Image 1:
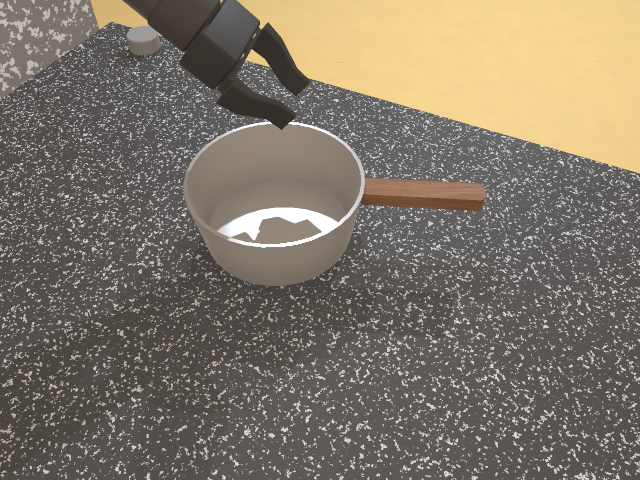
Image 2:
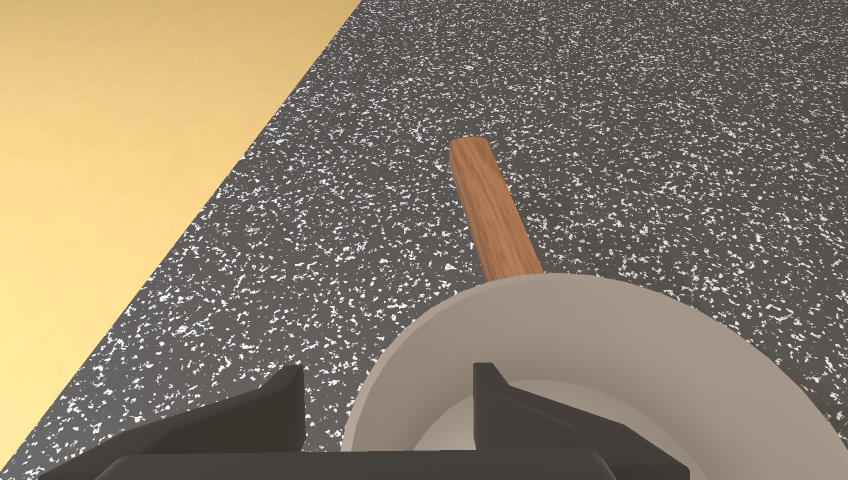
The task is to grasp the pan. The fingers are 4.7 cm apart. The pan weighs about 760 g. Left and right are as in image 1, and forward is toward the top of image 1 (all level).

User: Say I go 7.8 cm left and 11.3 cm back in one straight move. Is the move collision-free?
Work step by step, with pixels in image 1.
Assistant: Path of the gripper's tip: [296, 104] to [197, 189]
Height above the table: 10.4 cm to 10.4 cm
Nothing is in the way.
Answer: Yes
